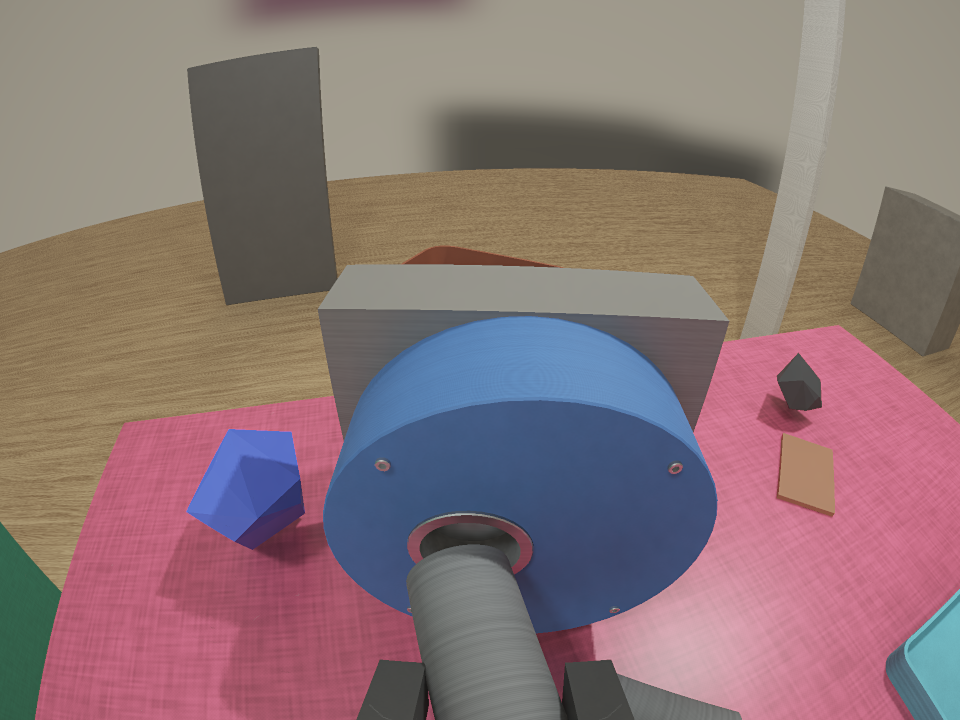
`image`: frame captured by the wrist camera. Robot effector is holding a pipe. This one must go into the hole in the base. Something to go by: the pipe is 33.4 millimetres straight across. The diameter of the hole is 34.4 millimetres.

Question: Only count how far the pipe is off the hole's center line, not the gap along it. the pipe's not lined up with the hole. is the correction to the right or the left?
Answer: to the right
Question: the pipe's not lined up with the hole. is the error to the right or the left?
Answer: to the left
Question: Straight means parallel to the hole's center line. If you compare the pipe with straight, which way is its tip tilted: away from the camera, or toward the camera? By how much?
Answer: Away from the camera, 1.7 degrees
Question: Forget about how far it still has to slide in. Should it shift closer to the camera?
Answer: No
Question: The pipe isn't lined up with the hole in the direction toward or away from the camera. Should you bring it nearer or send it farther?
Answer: Farther
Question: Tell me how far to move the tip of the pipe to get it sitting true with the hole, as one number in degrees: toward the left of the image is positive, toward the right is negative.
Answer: -15.3°
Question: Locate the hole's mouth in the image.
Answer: x=470, y=552
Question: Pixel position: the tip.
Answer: x=458, y=575
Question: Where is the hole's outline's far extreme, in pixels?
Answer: x=468, y=577
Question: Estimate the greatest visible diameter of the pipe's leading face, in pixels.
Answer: 105 px
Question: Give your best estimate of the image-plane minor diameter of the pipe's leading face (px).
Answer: 54 px
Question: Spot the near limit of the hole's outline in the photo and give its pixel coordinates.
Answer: x=471, y=522
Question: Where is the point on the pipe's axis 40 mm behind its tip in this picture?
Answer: x=491, y=690
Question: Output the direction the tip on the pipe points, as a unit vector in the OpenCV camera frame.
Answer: [-0.26, -0.53, 0.81]
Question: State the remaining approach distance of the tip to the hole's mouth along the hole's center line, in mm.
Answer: 12.5 mm
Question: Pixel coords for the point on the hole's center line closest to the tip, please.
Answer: x=468, y=583
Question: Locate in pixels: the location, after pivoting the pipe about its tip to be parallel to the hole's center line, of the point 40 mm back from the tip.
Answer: x=452, y=694
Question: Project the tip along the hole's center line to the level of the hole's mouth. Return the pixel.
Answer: x=460, y=544
